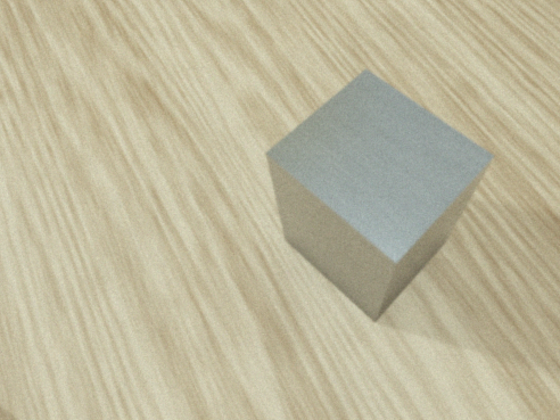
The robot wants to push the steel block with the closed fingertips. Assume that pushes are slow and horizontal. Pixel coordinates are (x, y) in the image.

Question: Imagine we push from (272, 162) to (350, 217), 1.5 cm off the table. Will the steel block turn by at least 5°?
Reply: No.
